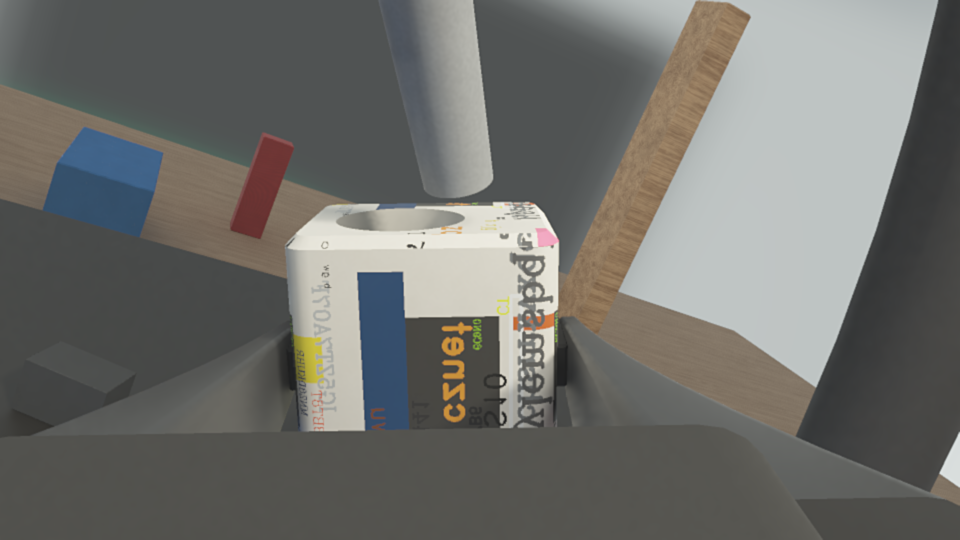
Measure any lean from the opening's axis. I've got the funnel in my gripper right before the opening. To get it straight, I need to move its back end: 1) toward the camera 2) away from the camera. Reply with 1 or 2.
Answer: 2
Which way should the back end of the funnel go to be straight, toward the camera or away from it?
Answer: Away from the camera, by 17.9°.
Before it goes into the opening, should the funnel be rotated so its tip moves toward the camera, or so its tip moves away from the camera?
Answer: It should be rotated so its tip moves toward the camera.
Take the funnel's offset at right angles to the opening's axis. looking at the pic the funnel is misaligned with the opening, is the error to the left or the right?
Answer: to the right
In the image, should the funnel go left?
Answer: Yes
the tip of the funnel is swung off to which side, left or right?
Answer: right
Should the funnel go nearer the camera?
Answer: No
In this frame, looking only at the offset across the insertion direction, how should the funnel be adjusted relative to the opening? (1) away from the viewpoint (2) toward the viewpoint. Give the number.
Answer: 1
